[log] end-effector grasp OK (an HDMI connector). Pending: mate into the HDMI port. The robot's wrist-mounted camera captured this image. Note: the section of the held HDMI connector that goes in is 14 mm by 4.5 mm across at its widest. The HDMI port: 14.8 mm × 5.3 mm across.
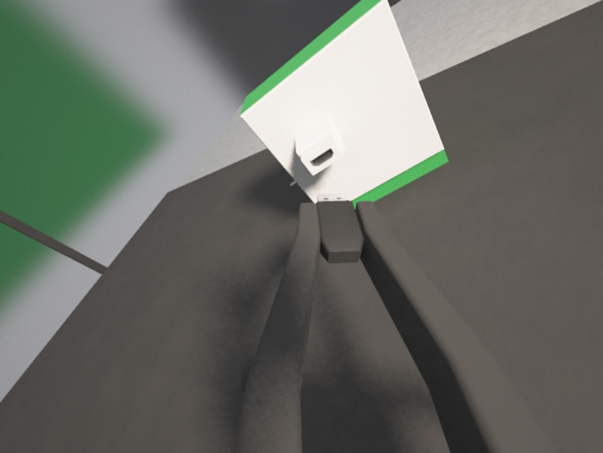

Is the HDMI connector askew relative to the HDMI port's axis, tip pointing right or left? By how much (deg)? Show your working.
Tip at [331, 197]
30 mm back along its center line: [340, 239]
If it were straight, that would be at [340, 239]
The difference has a component of 0.0 px left
At about 2.45 px/mm, that's 0.0 / 2.45 = 0.0 mm
Its rear end leans asin(0.0 / 30) = 0° that way
So: 0 degrees
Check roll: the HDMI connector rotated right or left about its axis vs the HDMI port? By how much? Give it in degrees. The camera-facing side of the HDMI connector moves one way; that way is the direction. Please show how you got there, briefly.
Across its tip, its midline runs from [317, 197] to [345, 196]
Matched to the HDMI port, that would run from [319, 204] to [343, 190]
So it's rolled about 35° right
So: Right, 35 degrees
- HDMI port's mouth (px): [322, 158]
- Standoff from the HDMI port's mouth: 42.5 mm
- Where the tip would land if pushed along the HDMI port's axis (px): [322, 156]
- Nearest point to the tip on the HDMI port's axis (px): [330, 198]
